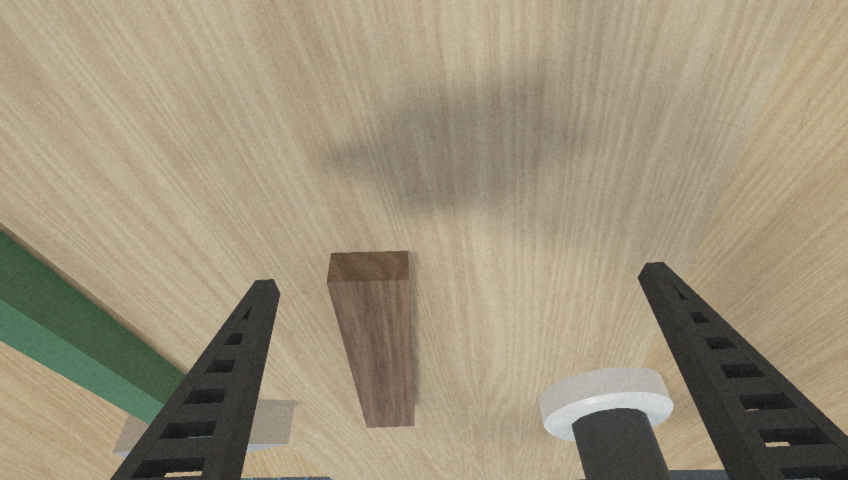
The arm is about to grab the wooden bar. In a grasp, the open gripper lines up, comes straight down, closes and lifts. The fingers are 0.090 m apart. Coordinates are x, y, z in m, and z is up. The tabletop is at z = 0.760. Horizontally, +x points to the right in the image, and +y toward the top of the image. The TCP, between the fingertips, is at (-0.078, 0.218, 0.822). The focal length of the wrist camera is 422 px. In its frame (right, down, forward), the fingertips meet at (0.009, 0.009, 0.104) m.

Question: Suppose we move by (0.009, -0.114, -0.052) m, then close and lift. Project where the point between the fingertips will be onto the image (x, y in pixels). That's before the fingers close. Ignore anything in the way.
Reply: (454, 331)

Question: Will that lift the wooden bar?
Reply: No.

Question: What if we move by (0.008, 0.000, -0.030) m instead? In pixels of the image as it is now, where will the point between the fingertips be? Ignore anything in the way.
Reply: (478, 197)

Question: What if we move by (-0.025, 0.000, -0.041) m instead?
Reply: (367, 176)

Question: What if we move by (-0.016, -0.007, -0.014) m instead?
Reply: (396, 256)

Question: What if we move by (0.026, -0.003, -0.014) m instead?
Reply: (547, 243)

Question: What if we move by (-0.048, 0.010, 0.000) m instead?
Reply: (249, 258)

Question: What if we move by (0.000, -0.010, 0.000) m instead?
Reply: (457, 302)
